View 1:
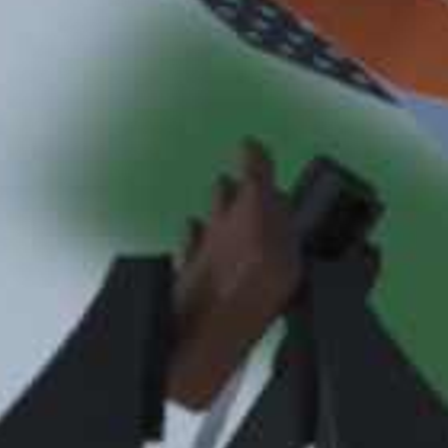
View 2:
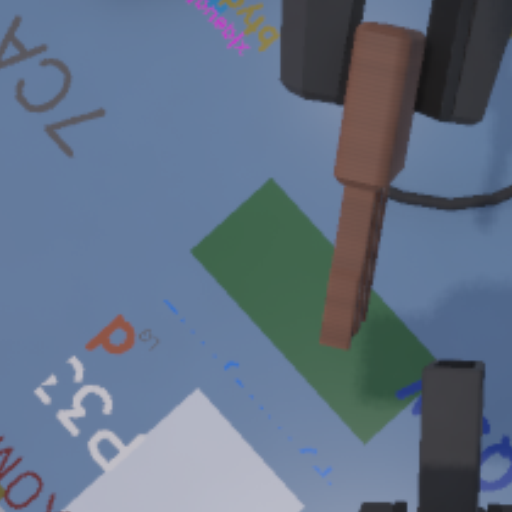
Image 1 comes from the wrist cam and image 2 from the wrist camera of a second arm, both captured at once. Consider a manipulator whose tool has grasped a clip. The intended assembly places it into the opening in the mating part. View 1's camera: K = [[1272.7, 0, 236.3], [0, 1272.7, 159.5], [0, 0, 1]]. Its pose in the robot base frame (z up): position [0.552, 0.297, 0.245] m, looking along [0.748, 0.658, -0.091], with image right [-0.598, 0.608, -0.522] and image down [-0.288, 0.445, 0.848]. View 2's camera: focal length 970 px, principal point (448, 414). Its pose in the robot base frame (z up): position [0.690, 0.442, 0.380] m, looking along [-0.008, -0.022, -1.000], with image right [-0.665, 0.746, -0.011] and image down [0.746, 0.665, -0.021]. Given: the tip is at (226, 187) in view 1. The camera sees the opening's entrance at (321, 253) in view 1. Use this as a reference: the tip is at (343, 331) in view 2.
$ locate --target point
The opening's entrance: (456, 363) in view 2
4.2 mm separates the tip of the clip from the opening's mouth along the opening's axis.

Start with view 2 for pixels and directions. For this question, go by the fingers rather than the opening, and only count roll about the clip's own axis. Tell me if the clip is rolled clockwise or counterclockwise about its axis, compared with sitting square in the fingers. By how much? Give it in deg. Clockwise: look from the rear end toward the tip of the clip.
clockwise, 31 degrees
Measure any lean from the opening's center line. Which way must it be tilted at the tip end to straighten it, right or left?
right
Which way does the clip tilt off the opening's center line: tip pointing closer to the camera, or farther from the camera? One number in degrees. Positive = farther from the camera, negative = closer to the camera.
16
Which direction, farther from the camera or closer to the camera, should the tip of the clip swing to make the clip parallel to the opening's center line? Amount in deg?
closer, 16 degrees
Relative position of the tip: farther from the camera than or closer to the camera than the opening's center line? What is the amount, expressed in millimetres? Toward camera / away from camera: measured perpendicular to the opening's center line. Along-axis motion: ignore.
farther, 2.3 mm
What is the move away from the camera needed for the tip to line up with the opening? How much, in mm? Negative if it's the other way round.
-2.3
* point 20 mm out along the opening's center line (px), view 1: (333, 272)
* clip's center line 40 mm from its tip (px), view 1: (227, 319)
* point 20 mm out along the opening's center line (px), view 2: (461, 230)
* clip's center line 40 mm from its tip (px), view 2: (390, 57)
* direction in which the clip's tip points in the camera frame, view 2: [-0.20, 0.91, 0.37]
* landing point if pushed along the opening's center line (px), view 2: (343, 358)
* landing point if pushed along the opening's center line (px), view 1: (226, 185)
